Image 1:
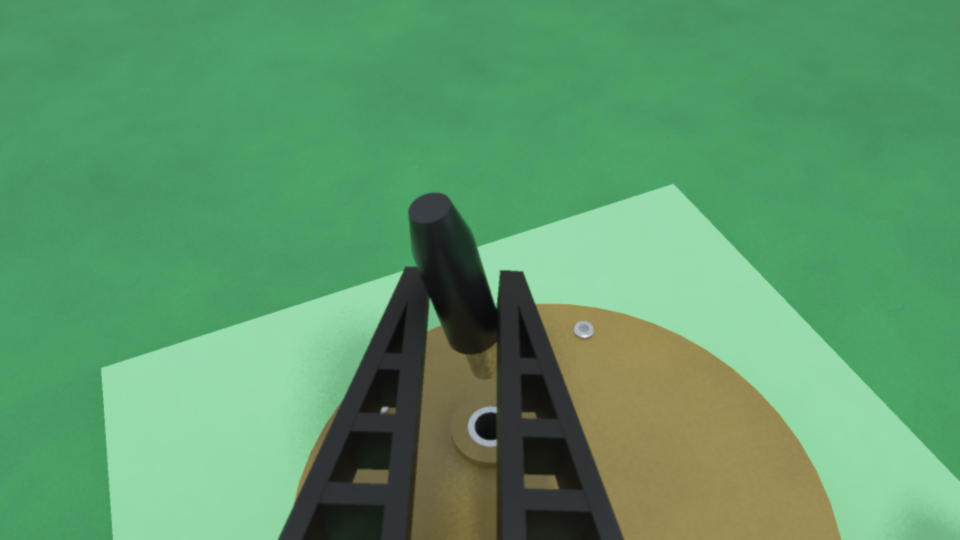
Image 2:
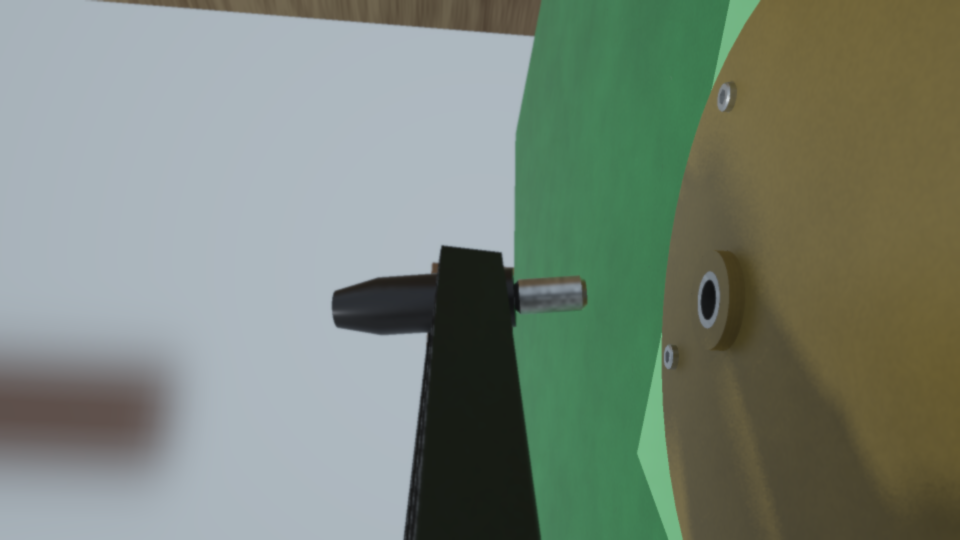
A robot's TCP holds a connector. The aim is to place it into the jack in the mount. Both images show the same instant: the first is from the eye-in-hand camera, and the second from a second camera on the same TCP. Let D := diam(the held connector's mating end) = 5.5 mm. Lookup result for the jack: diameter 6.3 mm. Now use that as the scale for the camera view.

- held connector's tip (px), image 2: [586, 292]
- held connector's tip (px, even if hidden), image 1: [487, 369]

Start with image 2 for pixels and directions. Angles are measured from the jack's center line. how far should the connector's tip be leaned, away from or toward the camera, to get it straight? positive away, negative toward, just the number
+7°
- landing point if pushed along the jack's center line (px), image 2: [707, 300]

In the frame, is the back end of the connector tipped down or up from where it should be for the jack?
down

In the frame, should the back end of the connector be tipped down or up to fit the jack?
up
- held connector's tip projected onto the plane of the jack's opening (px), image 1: [489, 425]
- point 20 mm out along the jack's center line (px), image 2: [580, 292]
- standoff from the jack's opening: 19.1 mm
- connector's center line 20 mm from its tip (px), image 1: [461, 296]
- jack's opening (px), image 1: [490, 426]
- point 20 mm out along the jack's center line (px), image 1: [488, 366]
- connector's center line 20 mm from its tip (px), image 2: [456, 301]
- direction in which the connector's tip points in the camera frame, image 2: [0.99, -0.07, -0.07]
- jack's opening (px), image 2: [708, 299]

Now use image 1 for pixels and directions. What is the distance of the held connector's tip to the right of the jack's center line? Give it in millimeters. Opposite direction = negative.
-0.2
